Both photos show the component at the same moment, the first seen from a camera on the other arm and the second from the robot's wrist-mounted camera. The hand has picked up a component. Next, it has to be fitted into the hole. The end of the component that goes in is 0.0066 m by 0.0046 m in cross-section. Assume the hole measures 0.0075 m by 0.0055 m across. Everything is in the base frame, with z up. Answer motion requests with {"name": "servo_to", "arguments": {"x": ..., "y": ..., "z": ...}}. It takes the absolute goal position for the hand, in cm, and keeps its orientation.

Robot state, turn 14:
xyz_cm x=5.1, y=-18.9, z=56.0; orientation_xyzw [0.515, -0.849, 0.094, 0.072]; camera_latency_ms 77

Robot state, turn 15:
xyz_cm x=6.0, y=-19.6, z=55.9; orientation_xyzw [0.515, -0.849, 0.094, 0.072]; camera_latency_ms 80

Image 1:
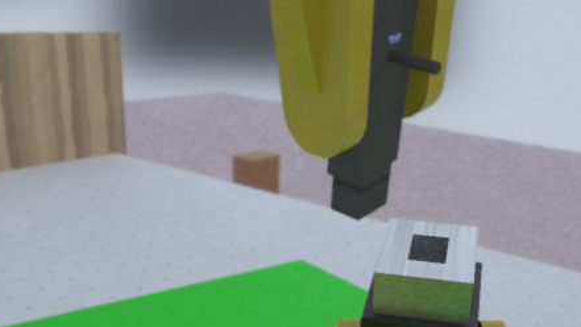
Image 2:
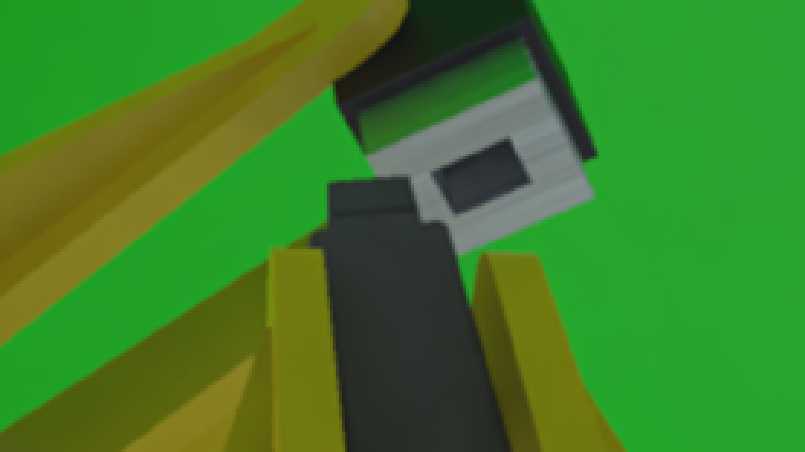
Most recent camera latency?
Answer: 80 ms

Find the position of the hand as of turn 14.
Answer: x=5.1, y=-18.9, z=56.0

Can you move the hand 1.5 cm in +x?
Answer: {"name": "servo_to", "arguments": {"x": 7.5, "y": -19.6, "z": 55.9}}
